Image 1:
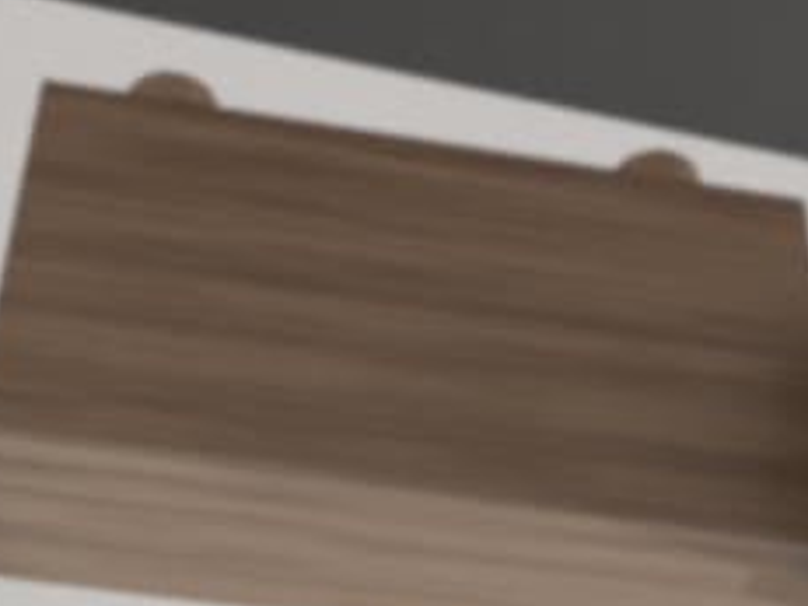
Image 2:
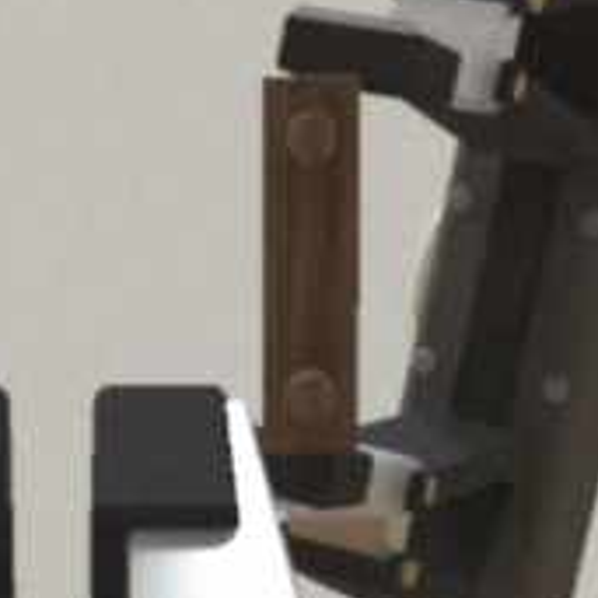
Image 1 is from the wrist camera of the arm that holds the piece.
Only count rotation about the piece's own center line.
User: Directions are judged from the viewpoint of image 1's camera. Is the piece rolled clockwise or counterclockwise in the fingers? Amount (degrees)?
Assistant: 12 deg clockwise
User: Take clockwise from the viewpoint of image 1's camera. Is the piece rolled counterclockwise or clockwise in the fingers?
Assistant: Clockwise
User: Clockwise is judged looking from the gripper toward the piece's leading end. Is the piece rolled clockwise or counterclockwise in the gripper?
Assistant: Clockwise
